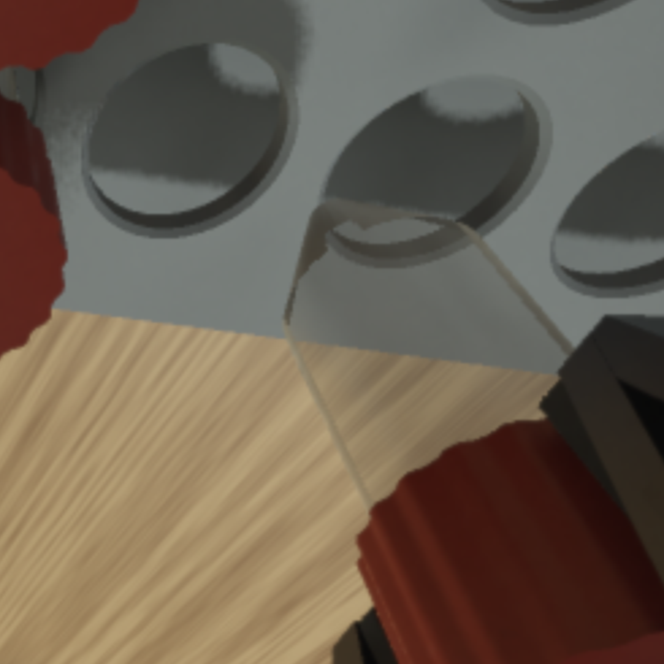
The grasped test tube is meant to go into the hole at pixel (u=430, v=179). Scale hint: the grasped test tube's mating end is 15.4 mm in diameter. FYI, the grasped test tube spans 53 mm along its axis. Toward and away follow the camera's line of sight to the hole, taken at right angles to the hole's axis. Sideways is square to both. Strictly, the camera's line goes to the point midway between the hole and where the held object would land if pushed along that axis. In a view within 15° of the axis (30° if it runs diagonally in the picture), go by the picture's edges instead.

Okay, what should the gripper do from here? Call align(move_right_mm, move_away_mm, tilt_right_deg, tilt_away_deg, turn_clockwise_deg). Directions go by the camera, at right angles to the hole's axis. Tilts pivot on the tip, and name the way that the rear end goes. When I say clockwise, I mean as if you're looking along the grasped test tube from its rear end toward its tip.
align(8.3, 10.2, -1, 0, 0)

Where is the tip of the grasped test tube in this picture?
x=330, y=217

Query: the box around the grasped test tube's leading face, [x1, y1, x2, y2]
[308, 198, 353, 235]

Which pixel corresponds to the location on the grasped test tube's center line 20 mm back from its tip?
x=412, y=346

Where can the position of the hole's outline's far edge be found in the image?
x=469, y=239

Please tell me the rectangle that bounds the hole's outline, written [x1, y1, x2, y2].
[326, 82, 543, 262]

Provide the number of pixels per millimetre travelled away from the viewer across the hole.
7.8

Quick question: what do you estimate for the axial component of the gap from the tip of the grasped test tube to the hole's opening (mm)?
9.9

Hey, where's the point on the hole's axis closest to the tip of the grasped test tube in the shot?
x=471, y=230

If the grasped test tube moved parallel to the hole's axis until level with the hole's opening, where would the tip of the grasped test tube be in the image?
x=300, y=167

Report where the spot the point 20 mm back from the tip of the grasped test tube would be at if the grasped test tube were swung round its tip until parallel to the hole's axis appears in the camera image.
x=408, y=348

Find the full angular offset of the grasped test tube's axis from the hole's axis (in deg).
1
